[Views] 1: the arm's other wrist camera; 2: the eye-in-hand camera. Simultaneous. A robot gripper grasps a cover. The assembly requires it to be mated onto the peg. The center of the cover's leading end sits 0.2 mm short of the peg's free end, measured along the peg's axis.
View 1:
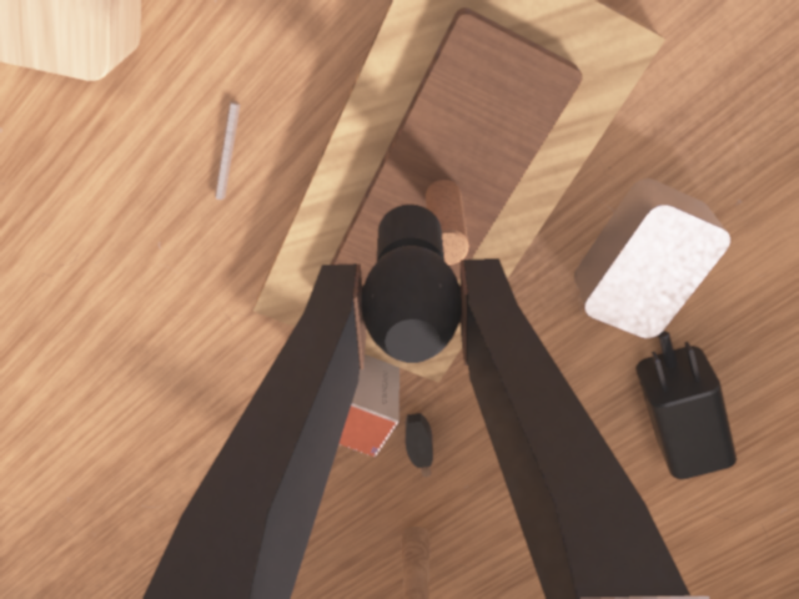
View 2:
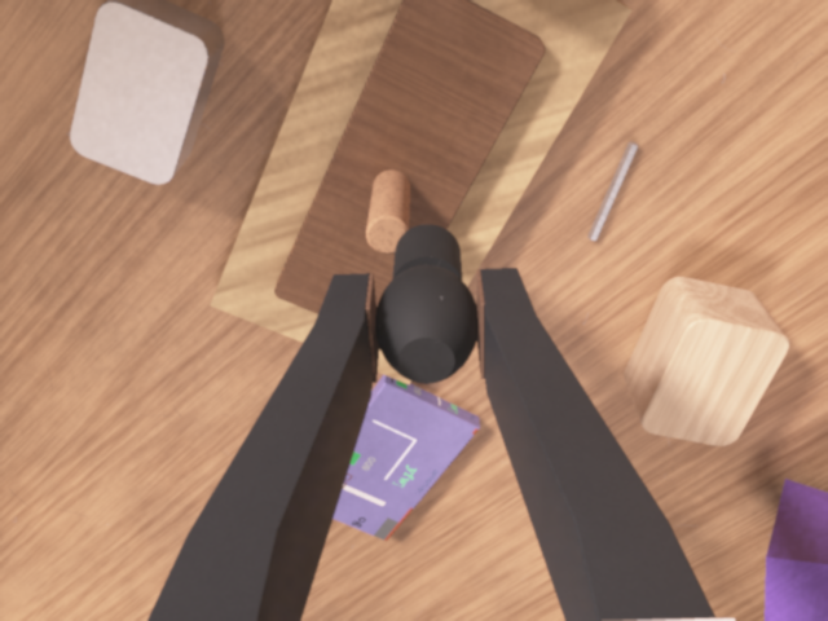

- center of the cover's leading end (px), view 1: (409, 232)
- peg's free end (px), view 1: (448, 248)
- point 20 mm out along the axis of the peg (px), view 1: (451, 284)
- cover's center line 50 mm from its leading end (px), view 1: (412, 332)
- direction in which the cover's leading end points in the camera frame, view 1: [0.00, -0.55, 0.84]
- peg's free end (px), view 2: (387, 236)
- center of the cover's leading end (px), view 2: (427, 253)
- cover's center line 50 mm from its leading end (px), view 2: (426, 352)
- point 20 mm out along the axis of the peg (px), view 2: (383, 269)
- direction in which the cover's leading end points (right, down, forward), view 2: [0.02, -0.51, 0.86]
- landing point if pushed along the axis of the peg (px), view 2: (427, 253)
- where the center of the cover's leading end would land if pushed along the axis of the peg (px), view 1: (409, 232)

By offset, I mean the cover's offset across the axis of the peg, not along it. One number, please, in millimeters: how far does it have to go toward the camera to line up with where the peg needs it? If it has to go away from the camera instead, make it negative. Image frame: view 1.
-6 mm

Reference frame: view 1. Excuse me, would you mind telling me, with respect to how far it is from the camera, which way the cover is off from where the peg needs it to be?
Too near the camera

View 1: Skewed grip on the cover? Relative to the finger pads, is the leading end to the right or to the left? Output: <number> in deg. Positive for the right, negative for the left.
-1

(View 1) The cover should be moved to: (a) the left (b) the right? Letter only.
b

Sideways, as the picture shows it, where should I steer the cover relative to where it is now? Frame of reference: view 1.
Further right
